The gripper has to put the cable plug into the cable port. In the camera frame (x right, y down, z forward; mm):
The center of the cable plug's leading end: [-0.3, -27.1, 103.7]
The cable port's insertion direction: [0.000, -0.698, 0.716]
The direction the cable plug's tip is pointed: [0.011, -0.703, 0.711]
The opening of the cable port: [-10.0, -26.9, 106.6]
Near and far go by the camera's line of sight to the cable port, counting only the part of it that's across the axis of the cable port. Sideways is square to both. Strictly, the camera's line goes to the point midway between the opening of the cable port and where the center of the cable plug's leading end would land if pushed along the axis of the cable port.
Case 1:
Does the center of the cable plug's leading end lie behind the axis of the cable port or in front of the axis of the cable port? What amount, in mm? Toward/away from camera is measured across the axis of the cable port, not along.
in front, 3 mm
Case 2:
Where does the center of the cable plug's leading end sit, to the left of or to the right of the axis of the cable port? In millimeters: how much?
right, 9 mm
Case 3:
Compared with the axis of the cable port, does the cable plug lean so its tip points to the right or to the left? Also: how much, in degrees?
right, 1°
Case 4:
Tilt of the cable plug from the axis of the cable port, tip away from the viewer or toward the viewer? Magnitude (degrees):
0°
